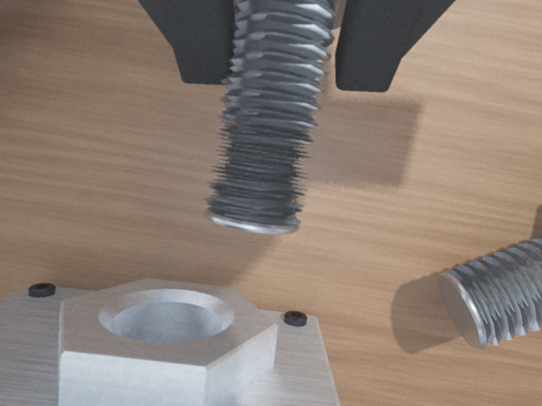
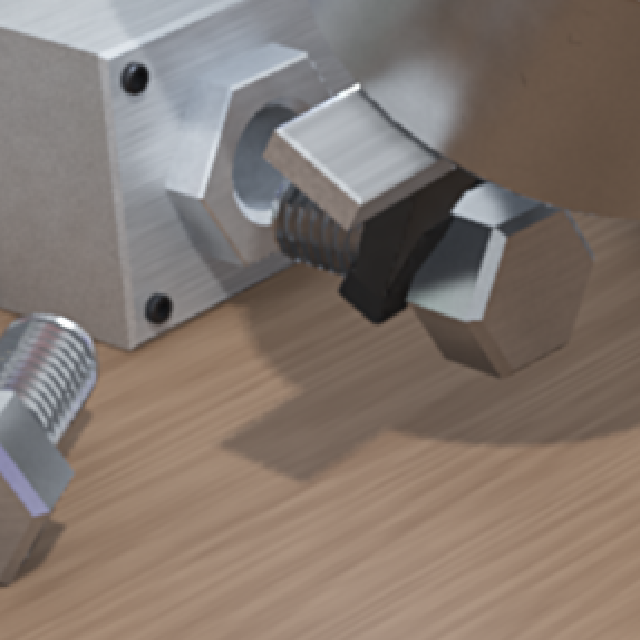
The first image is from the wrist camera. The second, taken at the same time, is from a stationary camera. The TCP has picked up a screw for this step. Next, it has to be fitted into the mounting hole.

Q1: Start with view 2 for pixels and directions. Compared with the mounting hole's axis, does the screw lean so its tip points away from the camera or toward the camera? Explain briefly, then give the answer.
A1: If it were straight, the screw would be seen about 51° from end-on
It's seen about 49° from end-on
Its tail end leans 51 - 49 = 2° toward the camera, so its tip points away from the camera
Answer: Away
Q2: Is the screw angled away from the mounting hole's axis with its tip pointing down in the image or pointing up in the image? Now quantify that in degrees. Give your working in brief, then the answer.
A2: Tip at x=304, y=210
30 mm back along its center line: x=449, y=259
If it were straight, that would be at x=456, y=255
The difference has a component of 5.4 px down in the image
At about 6.61 px/mm, that's 5.4 / 6.61 = 0.8 mm
Its tail end leans asin(0.8 / 30) = 2° that way, so its tip points up in the image
Answer: 2° up
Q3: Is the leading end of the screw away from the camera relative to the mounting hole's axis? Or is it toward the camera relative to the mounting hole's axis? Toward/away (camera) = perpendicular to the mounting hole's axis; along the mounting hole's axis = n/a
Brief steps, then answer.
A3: View 2: tip at x=304, y=210, mounting hole at x=277, y=160
View 1: tip at x=251, y=223, mounting hole at x=169, y=311
Let g be the gap along the axis, d the offset away from view 2's camera, and s the offset downward in view 2
s ≈ 6.3 mm
In view 2 it looks 6.0 mm out along the axis: 0.77 g + 0.63 d = 6.0
In view 1 it looks 11.4 mm across the axis (right is positive): -0.71 d + 0.71 s = 11.4
Solving: g = 15.8 mm, d = -9.8 mm
Answer: Toward
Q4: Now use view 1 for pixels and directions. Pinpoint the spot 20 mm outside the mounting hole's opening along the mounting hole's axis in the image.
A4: x=179, y=189
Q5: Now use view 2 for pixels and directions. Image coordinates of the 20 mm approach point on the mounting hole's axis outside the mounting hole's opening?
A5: x=374, y=189
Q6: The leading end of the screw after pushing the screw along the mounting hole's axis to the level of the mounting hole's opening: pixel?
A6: x=227, y=187
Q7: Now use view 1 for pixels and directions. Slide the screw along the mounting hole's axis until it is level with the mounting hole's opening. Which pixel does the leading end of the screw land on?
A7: x=241, y=318
